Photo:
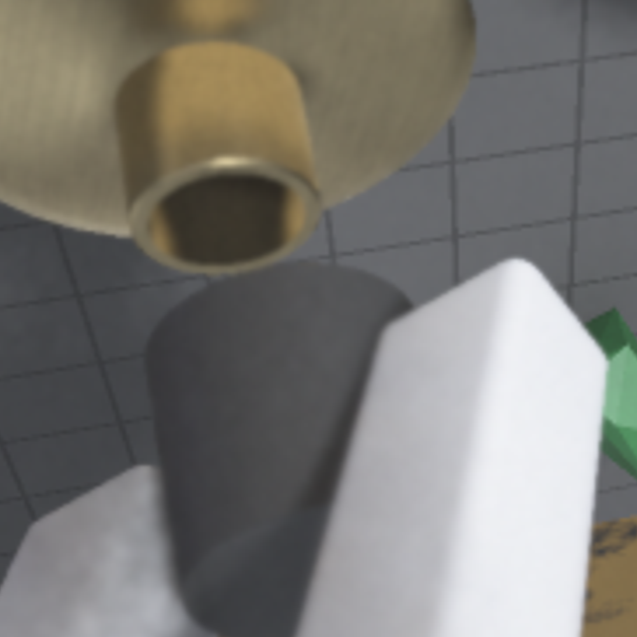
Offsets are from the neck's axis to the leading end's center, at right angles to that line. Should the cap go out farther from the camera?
Yes
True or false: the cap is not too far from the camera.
True
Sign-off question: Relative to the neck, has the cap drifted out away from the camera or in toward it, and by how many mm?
In toward the camera, 1.1 mm
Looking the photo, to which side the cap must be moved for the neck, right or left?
Left
